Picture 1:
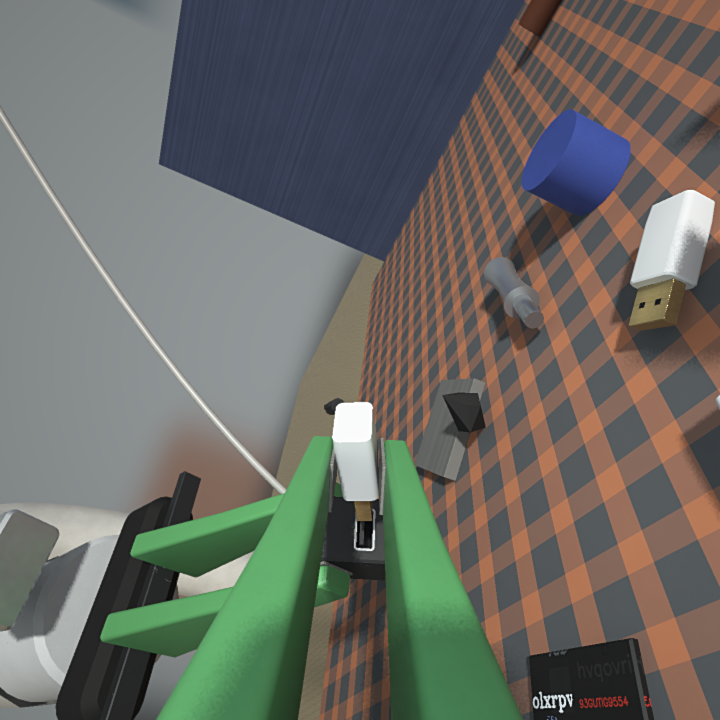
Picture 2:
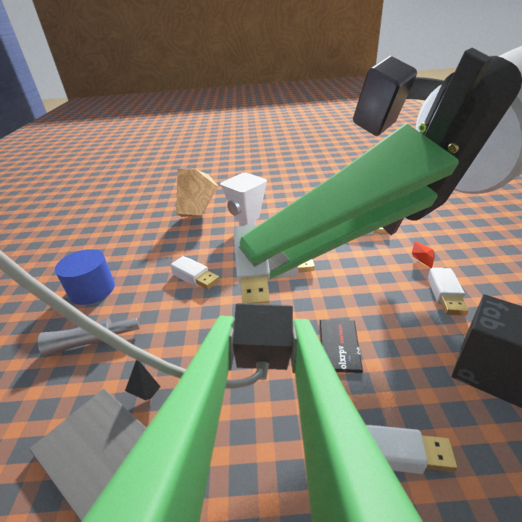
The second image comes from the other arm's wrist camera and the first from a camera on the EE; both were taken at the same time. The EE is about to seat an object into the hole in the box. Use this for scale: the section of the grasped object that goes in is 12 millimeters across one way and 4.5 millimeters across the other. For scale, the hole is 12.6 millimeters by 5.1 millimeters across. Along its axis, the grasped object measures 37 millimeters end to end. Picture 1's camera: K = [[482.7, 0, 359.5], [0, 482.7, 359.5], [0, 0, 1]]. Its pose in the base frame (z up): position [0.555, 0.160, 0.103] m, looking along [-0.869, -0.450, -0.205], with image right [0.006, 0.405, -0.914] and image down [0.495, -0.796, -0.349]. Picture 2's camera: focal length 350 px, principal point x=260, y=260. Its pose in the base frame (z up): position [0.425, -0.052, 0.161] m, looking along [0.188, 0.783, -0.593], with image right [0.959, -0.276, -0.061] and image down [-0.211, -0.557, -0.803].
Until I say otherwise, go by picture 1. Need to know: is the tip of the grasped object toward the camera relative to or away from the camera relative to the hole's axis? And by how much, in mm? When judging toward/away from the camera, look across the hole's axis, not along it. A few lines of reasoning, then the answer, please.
Picture 1: tip at x=365, y=504, hole at x=364, y=528
Picture 2: tip at x=256, y=304, hole at x=263, y=325
Let g be the gap along the axis, d the offset away from picture 1's camera, and s the offset to the right in picture 1
s ≈ -0.5 mm
In picture 1 it looks 7.2 mm out along the axis: 0.39 g + 0.92 d = 7.2
In picture 2 it looks 9.1 mm out along the axis: 0.93 g - 0.02 d - 0.37 s = 9.1
Solving: g = 9.7 mm, d = 3.7 mm
Answer: away, 3.7 mm

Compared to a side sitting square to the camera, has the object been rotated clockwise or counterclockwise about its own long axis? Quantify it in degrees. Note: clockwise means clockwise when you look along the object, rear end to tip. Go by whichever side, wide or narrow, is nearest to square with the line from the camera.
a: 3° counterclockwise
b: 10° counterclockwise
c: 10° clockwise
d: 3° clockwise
c

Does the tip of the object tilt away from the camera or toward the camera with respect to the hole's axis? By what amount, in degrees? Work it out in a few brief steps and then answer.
Tip at x=365, y=504
30 mm back along its center line: x=355, y=440
If it were straight, that would be at x=369, y=453
The difference has a component of 13.2 px away from the camera
At about 3.23 px/mm, that's 13.2 / 3.23 = 4.1 mm
Its rear end leans asin(4.1 / 30) = 8° that way, so its tip points toward the camera
Answer: toward, 8°

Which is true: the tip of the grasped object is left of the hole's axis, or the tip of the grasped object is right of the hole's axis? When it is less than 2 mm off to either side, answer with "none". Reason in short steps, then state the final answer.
Tip at x=365, y=504, hole at x=364, y=528
Gap along the axis ≈ 9.7 mm
Pushed straight in, it lands at x=364, y=517
Its miss has a component of 1.6 px left
Scale that way ≈ 3.11 px/mm
Offset = 1.6 / 3.11 = 0.5 mm
Answer: none

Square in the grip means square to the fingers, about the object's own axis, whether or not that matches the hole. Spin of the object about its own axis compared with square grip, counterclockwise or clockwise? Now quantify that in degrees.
clockwise, 1°
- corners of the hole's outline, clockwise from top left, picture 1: x=357, y=509, x=373, y=510, x=372, y=548, x=355, y=548
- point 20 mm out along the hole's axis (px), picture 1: x=367, y=500
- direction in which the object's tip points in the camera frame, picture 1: [0.09, 0.77, 0.63]
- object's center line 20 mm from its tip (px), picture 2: x=251, y=263
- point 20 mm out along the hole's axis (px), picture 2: x=265, y=284
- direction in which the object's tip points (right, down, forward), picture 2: [0.10, 0.90, -0.42]
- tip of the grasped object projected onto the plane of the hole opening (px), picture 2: x=255, y=325

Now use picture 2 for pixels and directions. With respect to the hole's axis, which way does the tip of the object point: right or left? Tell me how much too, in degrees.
right, 8°

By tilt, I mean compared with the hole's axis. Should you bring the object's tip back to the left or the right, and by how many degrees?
The left, 8°

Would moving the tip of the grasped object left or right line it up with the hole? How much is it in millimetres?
right, 3.7 mm

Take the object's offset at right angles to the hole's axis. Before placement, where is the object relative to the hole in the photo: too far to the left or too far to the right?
It's too far to the left.
